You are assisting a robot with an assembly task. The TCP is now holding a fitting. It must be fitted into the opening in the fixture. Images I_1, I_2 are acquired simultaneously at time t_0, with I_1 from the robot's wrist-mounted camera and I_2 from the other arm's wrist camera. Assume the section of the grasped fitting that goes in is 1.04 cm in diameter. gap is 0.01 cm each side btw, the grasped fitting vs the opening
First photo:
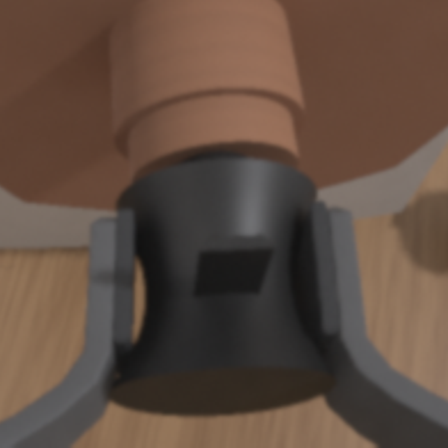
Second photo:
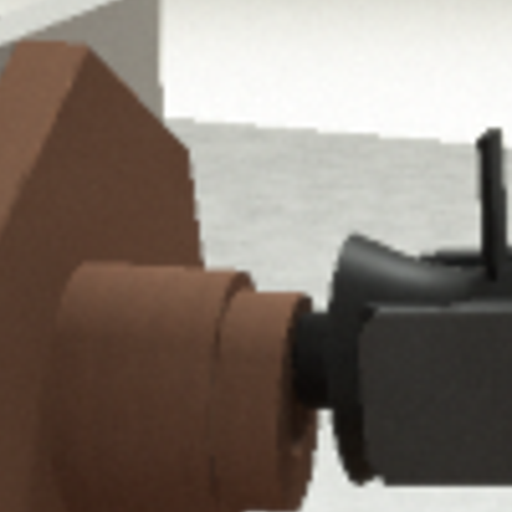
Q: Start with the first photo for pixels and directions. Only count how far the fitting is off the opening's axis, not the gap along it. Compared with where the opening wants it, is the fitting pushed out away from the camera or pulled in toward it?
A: Pulled in
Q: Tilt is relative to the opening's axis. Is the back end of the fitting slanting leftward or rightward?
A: It slants leftward.
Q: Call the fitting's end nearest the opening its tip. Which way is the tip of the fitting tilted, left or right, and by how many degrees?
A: Right, 3 degrees
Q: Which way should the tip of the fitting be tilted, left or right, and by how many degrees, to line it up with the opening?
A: Left, 3 degrees
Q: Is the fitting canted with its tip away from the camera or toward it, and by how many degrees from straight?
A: Tip away from the camera, 5°
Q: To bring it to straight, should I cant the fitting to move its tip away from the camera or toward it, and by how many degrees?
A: Tip toward the camera, 5°
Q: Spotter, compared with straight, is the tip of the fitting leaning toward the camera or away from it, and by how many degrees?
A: Away from the camera, 5°
